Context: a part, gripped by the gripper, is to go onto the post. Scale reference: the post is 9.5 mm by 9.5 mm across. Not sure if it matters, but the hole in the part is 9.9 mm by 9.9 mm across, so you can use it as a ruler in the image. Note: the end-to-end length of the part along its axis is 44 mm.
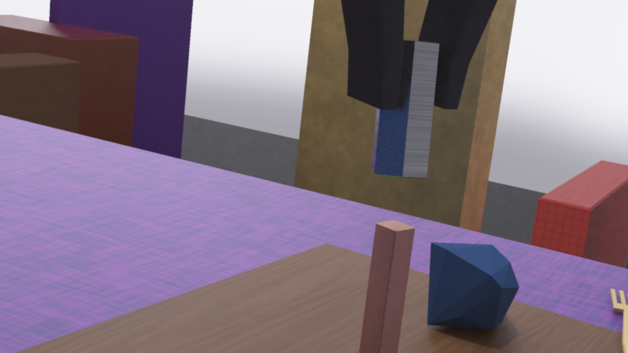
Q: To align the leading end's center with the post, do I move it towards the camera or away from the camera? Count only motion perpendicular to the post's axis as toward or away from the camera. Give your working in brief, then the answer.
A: Leading end at (398, 174), post at (395, 225)
Gap along the axis ≈ 15.1 mm
Pushed straight on, it lands at (392, 218)
Its miss has a component of 6.5 px away from the camera
Scale that way ≈ 0.81 px/mm
Offset = 6.5 / 0.81 = 8.0 mm
Answer: towards
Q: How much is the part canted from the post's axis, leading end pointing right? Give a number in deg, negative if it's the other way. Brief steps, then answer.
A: Leading end at (398, 174)
30 mm back along its center line: (406, 83)
If it were straight, that would be at (410, 85)
The difference has a component of 4.0 px left
At about 3.09 px/mm, that's 4.0 / 3.09 = 1.3 mm
Its top leans asin(1.3 / 30) = 2° that way, so its leading end points right
Answer: +2
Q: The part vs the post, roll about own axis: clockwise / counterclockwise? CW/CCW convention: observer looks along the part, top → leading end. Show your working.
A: Across its leading end, its midline runs from (375, 174) to (420, 175)
Matched to the post, that would run from (378, 175) to (417, 174)
So it's rolled about 10° clockwise
Answer: clockwise
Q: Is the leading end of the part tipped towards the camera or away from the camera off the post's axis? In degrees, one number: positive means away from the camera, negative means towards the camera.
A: -8
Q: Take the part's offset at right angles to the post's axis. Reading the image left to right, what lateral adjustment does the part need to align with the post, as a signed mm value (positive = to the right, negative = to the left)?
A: +1.3 mm
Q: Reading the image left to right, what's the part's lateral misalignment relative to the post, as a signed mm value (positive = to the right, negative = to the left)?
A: -1.3 mm
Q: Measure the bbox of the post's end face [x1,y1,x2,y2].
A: [374, 219, 416, 231]
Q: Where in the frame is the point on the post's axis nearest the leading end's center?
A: (401, 180)
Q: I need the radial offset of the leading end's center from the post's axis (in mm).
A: 8.2
